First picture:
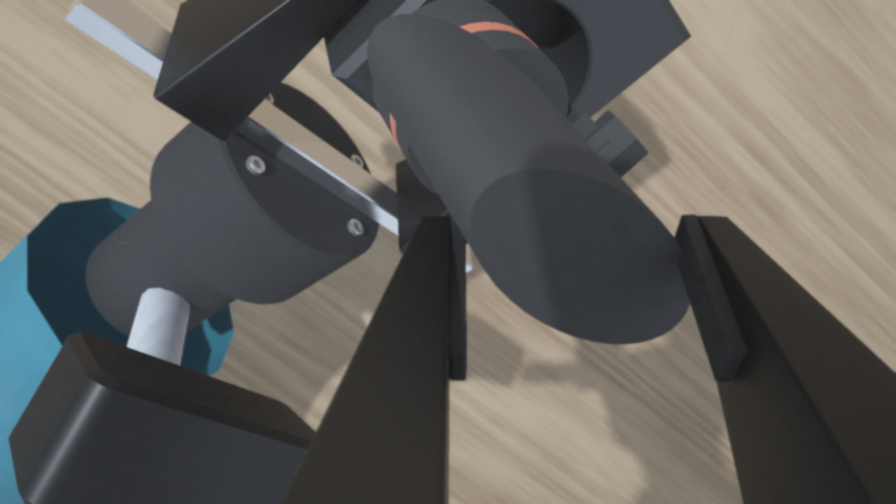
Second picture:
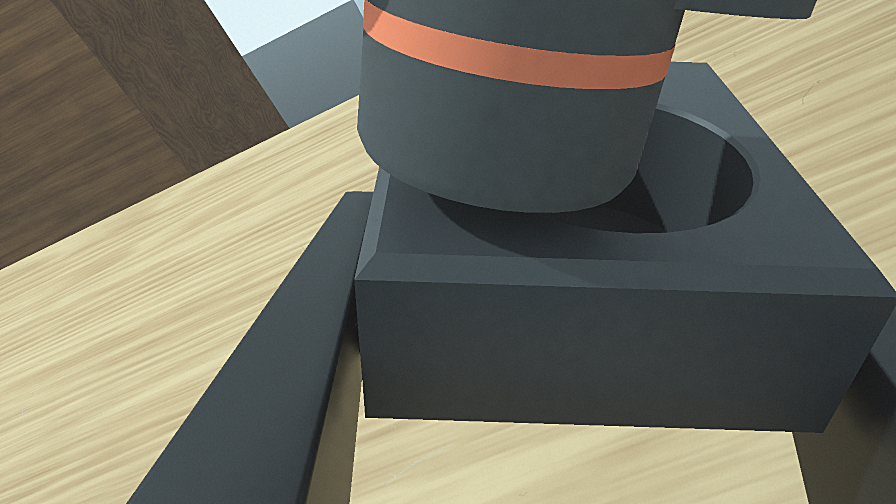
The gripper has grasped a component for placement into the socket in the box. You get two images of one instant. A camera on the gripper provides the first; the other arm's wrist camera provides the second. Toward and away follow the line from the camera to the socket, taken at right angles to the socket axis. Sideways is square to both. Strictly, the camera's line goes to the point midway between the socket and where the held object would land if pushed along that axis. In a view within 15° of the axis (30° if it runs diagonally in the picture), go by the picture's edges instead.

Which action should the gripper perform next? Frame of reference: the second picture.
Tilt the component's back end 4.9° left and 7.1° toward the camera, pivoting on its leading end. Shift the component 13.0 mm right and 10.1 mm away from the camera. Then guide it straight in.
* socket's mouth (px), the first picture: (511, 79)
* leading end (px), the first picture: (445, 70)
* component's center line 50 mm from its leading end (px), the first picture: (566, 230)
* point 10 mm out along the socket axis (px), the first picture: (525, 104)
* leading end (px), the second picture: (494, 151)
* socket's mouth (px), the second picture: (604, 149)
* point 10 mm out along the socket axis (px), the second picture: (618, 73)
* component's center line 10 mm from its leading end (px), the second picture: (510, 64)
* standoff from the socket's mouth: 3.3 mm
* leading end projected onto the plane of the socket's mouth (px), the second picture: (492, 176)
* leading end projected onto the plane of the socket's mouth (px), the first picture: (441, 62)

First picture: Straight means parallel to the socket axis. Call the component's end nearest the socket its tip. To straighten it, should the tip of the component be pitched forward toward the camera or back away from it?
The tip should be pitched back away from the camera.

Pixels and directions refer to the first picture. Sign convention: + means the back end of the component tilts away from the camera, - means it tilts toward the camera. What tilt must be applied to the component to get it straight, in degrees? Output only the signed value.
-4.3

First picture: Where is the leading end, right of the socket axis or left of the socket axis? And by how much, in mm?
left, 11.2 mm

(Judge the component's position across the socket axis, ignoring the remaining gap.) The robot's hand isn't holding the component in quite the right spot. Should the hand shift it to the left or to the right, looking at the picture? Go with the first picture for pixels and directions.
It should shift it to the right.
